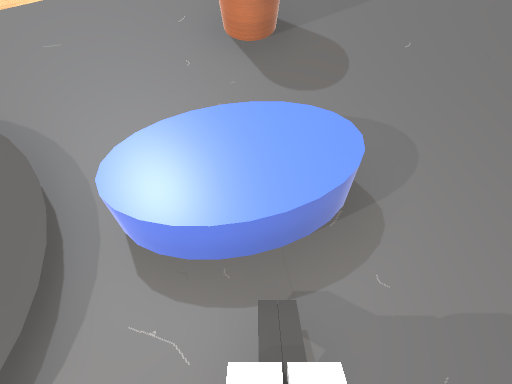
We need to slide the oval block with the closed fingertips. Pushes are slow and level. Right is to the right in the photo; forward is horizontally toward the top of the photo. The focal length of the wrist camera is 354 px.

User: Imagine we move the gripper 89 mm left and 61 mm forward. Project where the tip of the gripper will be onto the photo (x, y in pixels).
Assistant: (121, 205)

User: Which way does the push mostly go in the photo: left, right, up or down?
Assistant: left

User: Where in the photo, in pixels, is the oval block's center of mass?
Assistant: (236, 178)

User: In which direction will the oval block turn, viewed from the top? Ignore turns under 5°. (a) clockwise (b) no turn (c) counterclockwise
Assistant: a
